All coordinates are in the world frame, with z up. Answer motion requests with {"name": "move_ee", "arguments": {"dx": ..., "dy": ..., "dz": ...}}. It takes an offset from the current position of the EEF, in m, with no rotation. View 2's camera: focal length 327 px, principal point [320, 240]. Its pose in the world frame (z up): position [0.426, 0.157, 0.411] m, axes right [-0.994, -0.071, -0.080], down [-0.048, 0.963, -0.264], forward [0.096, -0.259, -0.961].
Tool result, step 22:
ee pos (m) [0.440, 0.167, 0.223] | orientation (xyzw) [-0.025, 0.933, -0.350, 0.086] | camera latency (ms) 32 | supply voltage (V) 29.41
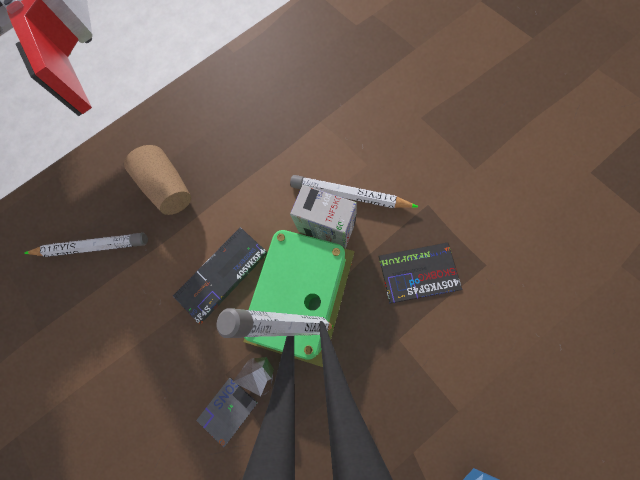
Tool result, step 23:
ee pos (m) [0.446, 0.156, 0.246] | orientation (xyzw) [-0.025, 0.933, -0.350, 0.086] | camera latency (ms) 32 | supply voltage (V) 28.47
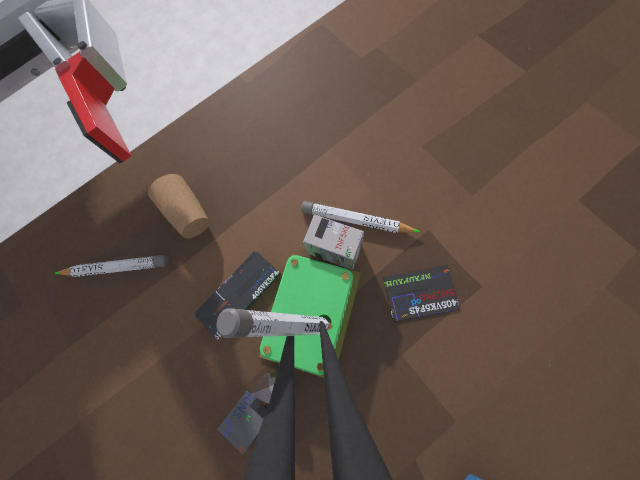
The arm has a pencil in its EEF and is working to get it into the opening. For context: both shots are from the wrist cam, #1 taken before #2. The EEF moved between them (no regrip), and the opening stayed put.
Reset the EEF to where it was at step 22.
{"name": "move_ee", "arguments": {"dx": -0.006, "dy": 0.011, "dz": -0.023}}
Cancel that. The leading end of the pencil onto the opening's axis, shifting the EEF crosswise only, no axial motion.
{"name": "move_ee", "arguments": {"dx": 0.007, "dy": -0.002, "dz": 0.000}}
